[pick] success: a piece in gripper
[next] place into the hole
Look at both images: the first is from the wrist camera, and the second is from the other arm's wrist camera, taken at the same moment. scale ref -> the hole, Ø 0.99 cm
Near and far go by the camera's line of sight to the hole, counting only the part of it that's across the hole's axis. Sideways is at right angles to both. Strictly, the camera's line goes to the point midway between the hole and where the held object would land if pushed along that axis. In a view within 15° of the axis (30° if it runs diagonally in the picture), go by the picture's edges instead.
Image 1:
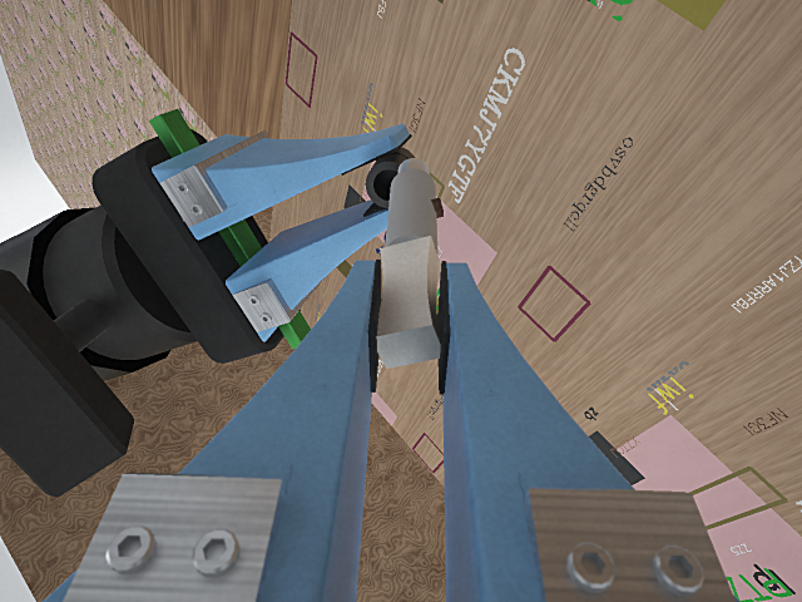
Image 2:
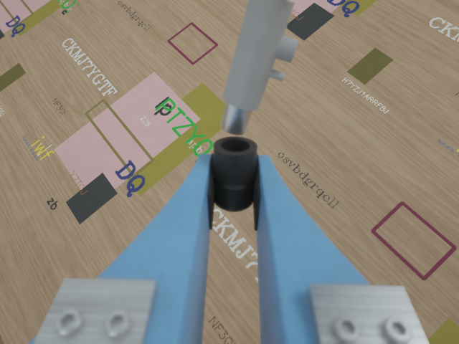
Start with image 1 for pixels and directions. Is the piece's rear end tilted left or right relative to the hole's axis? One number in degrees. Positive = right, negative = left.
+8.3

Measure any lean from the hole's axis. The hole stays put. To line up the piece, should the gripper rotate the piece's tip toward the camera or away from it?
Rotate the tip 11.5° away from the camera.

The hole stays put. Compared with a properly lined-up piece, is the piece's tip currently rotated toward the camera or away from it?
The tip is rotated 11.5° toward the camera.

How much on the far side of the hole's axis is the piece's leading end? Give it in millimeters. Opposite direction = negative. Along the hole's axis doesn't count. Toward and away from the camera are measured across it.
-7.4
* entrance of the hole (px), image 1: (389, 185)
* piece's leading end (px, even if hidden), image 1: (413, 172)
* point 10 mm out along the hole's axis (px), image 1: (385, 194)
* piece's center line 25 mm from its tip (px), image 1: (412, 216)
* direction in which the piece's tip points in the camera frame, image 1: [0.03, -0.66, 0.75]
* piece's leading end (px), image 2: (232, 128)
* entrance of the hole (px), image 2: (235, 145)
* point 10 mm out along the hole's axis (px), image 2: (236, 117)
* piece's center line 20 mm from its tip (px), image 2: (249, 74)
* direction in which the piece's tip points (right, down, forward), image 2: [-0.26, 0.81, 0.53]
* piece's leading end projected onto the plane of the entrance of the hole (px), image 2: (232, 134)
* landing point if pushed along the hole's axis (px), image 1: (414, 170)

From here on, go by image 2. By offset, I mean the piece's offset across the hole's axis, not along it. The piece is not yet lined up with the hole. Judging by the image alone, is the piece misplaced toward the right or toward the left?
Toward the left
